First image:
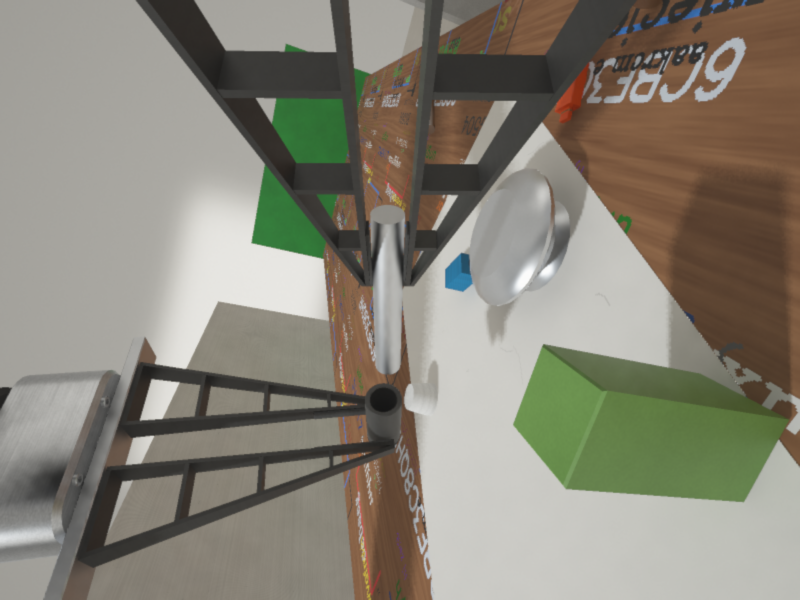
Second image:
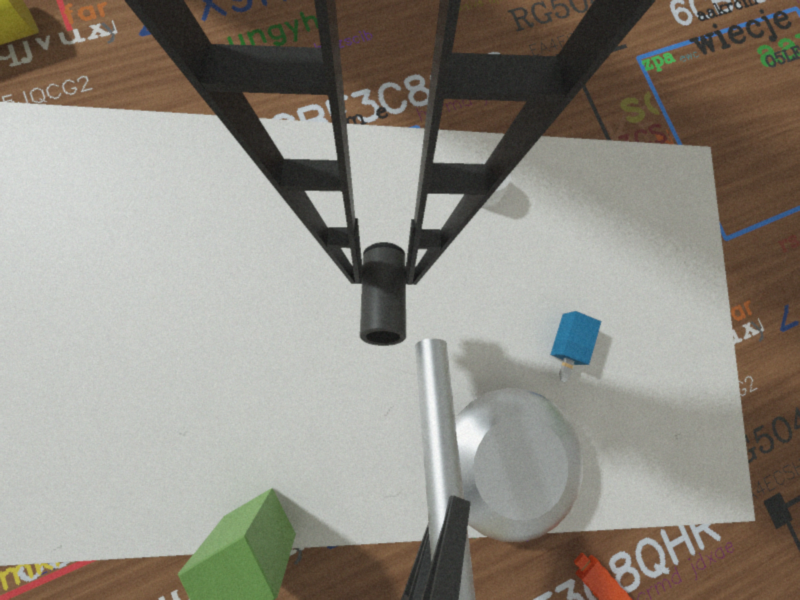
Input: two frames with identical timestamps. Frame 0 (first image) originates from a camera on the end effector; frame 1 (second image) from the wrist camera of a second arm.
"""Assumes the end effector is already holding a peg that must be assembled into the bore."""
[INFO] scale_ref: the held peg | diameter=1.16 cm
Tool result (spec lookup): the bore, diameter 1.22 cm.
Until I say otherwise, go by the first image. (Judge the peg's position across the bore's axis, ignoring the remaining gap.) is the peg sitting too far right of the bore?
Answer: yes

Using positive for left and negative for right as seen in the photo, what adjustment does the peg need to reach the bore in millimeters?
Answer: +2.0 mm

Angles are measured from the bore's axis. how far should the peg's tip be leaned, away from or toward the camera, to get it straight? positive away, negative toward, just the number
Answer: +3°

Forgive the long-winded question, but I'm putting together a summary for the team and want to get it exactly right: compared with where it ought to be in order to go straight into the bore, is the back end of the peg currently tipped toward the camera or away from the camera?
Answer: Away

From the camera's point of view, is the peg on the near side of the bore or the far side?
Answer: The far side.
